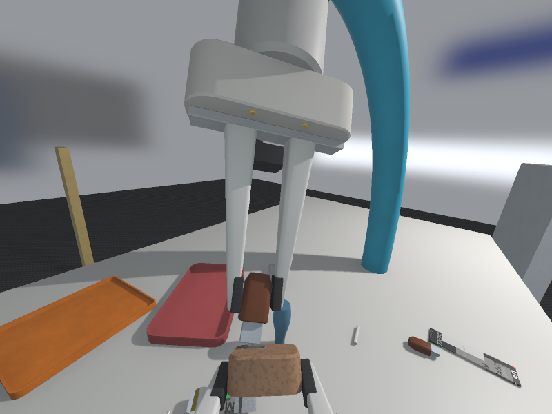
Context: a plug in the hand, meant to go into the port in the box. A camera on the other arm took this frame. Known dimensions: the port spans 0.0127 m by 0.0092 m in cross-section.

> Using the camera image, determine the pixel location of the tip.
(249, 341)
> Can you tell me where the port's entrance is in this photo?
(254, 347)
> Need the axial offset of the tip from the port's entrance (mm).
3 mm
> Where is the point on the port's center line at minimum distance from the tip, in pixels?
(254, 341)
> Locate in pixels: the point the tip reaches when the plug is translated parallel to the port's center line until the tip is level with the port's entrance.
(249, 347)
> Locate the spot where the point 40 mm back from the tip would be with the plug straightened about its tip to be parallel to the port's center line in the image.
(250, 273)
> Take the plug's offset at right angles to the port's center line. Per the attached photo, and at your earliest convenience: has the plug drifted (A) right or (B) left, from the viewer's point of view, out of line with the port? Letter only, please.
B
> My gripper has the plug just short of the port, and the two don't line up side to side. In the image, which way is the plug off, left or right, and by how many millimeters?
Left, 3 mm
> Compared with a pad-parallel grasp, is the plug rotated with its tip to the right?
No
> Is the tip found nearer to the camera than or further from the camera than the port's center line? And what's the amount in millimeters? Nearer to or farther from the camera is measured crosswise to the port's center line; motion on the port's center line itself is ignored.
Hard to tell from this view: probably between 2 mm nearer and 10 mm further. A closer look or another angle would help.
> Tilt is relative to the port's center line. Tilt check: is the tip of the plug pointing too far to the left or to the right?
left
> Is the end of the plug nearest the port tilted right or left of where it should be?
left
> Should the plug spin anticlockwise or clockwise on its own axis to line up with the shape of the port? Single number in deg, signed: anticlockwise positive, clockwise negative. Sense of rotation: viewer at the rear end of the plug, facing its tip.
-14
